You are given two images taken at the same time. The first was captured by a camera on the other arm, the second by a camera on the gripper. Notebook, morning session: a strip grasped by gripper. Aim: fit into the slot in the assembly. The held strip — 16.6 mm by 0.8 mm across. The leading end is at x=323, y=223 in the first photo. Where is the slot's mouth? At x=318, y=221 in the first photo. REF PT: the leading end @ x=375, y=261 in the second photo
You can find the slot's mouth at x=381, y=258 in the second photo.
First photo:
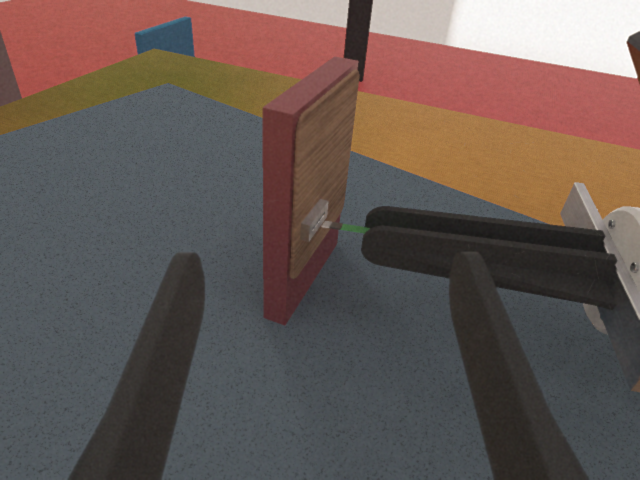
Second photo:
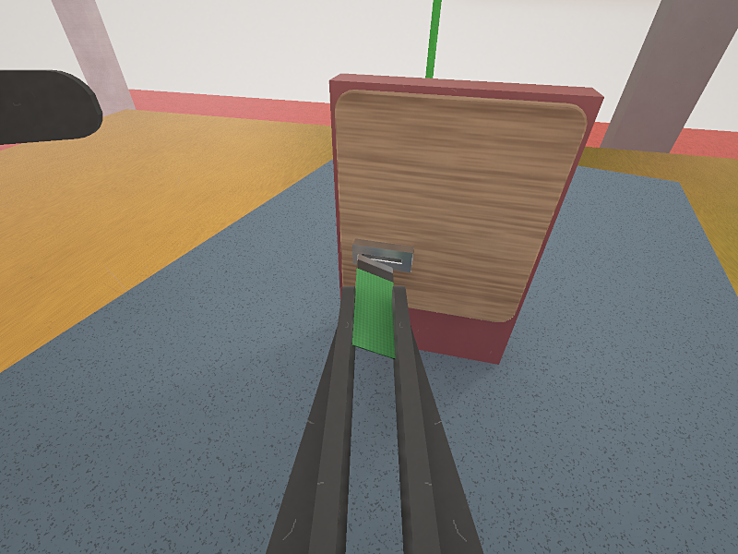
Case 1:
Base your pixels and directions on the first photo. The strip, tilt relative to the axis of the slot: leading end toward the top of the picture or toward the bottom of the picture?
down

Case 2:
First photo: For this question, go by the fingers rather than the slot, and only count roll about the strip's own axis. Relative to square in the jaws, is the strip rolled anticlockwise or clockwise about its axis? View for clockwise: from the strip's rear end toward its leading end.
clockwise

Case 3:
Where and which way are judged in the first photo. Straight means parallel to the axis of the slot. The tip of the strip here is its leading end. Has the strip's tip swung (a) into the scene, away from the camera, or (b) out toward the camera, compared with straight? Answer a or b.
b

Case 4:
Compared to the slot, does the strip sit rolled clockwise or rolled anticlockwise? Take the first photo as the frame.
clockwise

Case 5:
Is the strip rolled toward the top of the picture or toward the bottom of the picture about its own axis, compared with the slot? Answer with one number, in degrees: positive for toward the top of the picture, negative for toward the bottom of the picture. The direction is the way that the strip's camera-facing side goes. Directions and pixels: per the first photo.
25

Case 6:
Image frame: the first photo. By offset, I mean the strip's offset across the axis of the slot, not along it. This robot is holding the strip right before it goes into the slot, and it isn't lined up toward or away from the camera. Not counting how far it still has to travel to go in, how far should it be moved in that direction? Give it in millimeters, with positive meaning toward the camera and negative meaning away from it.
-2 mm

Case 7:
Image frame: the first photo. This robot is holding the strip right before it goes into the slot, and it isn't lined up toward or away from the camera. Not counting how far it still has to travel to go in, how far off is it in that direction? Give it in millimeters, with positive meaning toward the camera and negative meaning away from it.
+2 mm
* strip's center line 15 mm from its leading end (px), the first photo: x=351, y=228
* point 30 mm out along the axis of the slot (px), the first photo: x=371, y=236
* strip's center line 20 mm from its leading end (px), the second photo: x=375, y=291
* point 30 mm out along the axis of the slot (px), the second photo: x=365, y=304
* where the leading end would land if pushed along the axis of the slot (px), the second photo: x=377, y=256
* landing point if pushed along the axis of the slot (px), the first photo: x=317, y=222
